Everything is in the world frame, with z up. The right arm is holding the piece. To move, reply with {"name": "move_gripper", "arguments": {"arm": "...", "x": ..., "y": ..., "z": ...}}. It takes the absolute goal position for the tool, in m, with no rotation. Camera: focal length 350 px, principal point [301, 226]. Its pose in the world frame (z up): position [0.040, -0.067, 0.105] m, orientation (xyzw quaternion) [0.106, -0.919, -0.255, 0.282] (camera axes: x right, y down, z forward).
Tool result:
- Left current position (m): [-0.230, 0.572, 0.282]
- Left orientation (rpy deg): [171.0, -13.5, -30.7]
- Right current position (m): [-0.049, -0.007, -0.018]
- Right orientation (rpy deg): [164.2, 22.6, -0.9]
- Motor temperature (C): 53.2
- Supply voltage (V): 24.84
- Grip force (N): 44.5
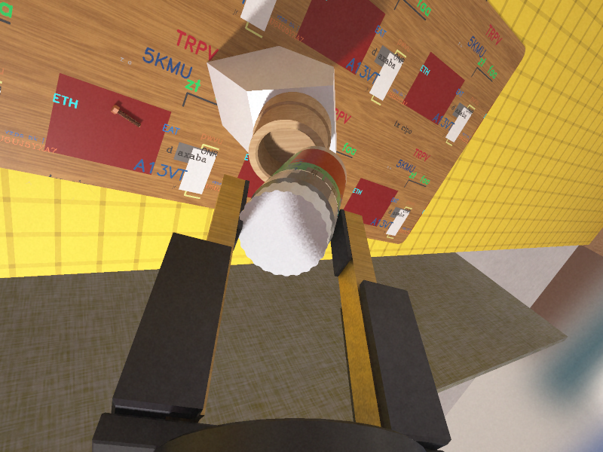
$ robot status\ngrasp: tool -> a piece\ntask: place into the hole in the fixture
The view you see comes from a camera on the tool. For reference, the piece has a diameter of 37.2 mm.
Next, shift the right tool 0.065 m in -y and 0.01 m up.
{"name": "move_gripper", "arguments": {"arm": "right", "x": -0.049, "y": -0.072, "z": -0.008}}
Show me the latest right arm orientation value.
[164.2, 22.6, -0.9]
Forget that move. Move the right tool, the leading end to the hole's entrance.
{"name": "move_gripper", "arguments": {"arm": "right", "x": -0.040, "y": -0.008, "z": -0.041}}
